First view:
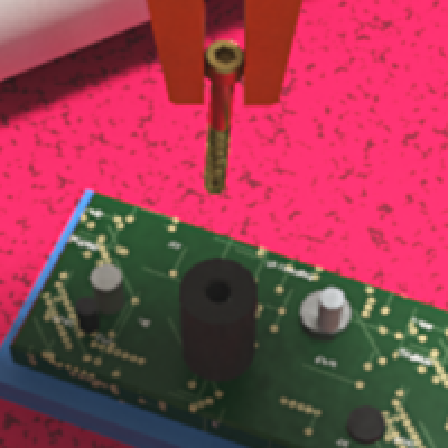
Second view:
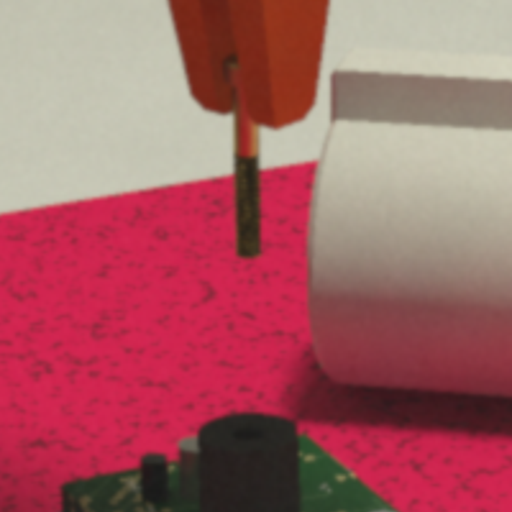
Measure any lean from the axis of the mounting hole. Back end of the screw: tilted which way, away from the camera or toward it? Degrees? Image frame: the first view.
Toward the camera, 2.2°
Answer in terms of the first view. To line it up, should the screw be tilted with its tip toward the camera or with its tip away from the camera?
Tilt it 2.2° with its tip toward the camera.
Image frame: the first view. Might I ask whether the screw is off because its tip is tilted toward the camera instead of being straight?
No
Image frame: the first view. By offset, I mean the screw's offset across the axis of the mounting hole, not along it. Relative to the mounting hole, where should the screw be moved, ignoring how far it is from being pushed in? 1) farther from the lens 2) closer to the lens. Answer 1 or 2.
2
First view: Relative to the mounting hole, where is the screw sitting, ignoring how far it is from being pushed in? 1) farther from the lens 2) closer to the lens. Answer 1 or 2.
1
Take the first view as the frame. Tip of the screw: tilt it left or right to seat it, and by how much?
Right by 3.1°
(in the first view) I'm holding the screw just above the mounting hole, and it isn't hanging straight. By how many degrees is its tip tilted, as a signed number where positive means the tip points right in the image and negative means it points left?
-3.1°
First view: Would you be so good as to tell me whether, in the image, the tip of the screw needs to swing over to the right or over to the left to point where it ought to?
It needs to swing 3.1° over to the right.
